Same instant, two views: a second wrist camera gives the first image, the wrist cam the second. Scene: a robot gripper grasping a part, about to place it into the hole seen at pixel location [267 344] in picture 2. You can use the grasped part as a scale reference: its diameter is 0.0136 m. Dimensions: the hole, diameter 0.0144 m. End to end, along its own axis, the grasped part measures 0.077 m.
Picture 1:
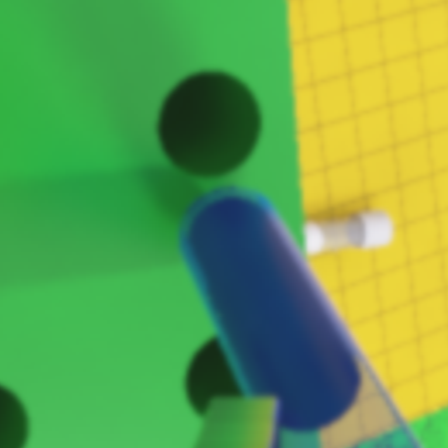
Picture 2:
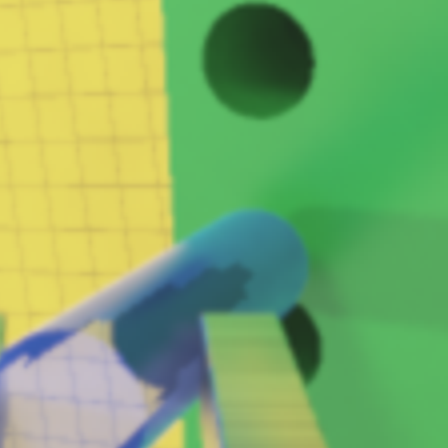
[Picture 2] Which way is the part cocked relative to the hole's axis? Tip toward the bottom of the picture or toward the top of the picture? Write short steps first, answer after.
Tip at [253, 264]
50 mm back along its center line: [149, 346]
If it were straight, that would be at [89, 405]
The difference has a component of 65.0 px toward the top of the picture
At about 9.96 px/mm, that's 65.0 / 9.96 = 6.5 mm
Its tail end leans asin(6.5 / 50) = 7° that way, so its tip points toward the bottom of the picture
Final answer: Down

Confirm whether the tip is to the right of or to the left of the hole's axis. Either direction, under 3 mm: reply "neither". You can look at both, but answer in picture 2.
neither

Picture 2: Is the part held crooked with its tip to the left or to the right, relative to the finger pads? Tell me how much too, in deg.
16° right

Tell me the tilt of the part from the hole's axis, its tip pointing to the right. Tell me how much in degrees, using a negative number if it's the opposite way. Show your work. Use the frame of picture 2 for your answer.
Tip at [253, 264]
50 mm back along its center line: [149, 346]
If it were straight, that would be at [89, 405]
The difference has a component of 57.0 px to the right
At about 9.92 px/mm, that's 57.0 / 9.92 = 5.7 mm
Its tail end leans asin(5.7 / 50) = 7° that way, so its tip points to the left
Final answer: -7

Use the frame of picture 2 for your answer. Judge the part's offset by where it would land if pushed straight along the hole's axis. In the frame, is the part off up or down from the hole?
up

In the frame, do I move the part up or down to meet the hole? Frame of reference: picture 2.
down
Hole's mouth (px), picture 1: [210, 124]
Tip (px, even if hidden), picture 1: [228, 233]
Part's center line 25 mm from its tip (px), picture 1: [271, 313]
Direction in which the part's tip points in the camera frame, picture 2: [0.27, -0.15, 0.95]
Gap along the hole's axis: 7.6 mm
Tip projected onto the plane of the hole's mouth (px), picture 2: [272, 247]
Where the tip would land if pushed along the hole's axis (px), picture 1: [210, 219]

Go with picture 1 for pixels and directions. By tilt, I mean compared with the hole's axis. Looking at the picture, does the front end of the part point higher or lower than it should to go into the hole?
higher
